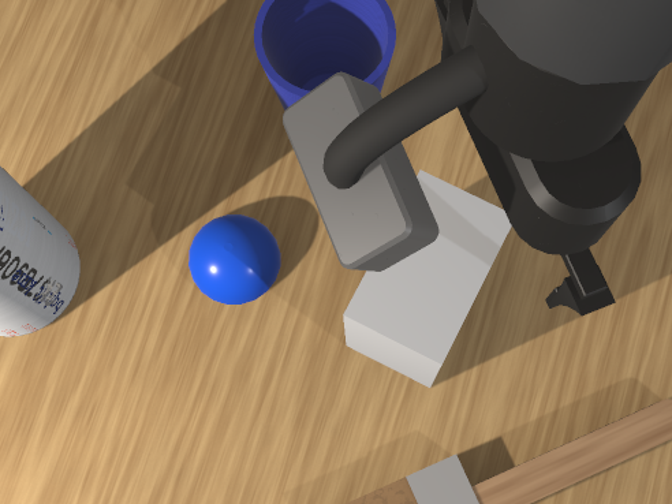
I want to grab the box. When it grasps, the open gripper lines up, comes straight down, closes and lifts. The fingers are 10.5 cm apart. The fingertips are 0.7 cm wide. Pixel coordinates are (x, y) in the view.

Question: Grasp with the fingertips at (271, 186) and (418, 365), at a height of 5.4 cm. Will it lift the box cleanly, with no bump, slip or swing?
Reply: No
